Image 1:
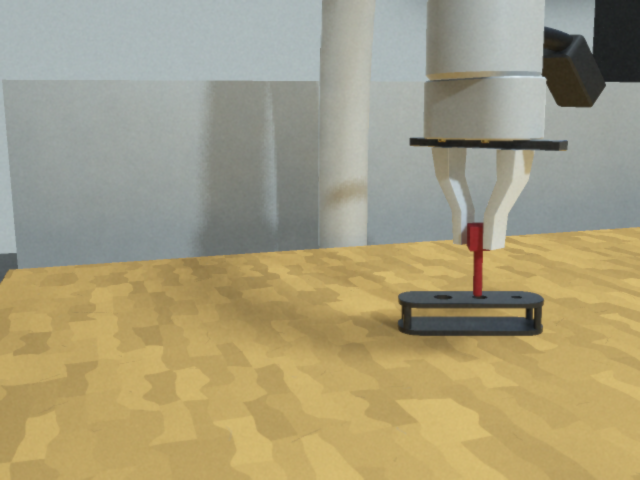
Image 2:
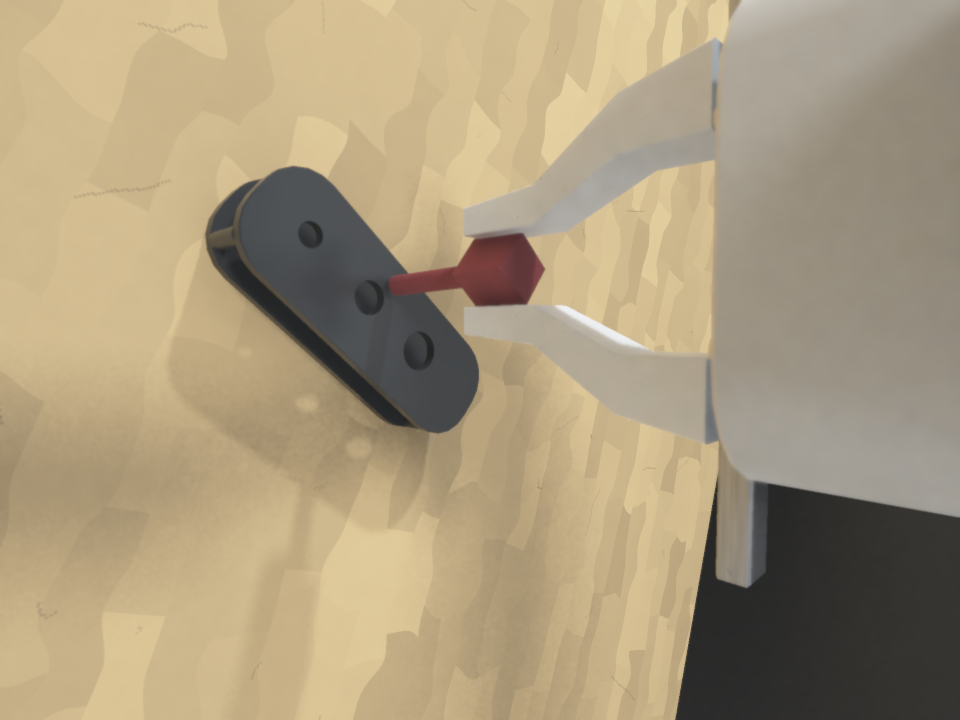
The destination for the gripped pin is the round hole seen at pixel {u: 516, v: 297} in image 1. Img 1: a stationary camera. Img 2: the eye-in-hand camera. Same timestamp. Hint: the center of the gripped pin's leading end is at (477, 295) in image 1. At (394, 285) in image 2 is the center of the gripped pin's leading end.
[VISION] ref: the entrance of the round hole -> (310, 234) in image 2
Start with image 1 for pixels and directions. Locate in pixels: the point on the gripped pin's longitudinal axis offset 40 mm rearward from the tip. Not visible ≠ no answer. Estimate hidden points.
(478, 236)

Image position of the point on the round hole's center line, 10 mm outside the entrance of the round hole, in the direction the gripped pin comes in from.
(517, 282)

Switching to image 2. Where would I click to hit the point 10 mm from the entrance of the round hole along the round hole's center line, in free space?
(330, 230)

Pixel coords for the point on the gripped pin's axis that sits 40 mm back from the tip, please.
(500, 271)

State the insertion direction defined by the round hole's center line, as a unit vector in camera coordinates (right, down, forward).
[-0.71, -0.04, 0.70]

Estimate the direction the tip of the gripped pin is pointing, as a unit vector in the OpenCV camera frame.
[-0.75, 0.00, 0.66]

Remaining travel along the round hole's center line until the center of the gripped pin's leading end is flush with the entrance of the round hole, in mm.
2.9 mm

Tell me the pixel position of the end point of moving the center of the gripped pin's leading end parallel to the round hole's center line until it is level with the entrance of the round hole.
(388, 286)

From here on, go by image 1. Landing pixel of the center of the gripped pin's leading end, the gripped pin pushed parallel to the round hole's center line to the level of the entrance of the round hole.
(477, 299)

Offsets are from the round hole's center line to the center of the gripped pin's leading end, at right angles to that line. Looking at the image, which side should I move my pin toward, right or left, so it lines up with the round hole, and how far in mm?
Right, 25.0 mm

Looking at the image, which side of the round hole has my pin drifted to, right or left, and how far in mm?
Left, 25.0 mm

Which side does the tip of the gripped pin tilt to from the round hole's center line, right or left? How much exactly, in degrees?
0°

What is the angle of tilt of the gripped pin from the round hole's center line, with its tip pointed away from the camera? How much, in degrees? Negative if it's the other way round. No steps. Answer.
4

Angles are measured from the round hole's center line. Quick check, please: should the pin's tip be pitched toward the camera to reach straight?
Yes

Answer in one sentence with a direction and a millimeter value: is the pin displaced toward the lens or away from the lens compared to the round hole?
It is displaced 12.4 mm toward the lens.

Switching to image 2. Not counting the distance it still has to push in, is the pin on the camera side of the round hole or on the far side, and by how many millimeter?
On the far side, 22.1 mm.

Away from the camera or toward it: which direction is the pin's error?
Away from the camera.
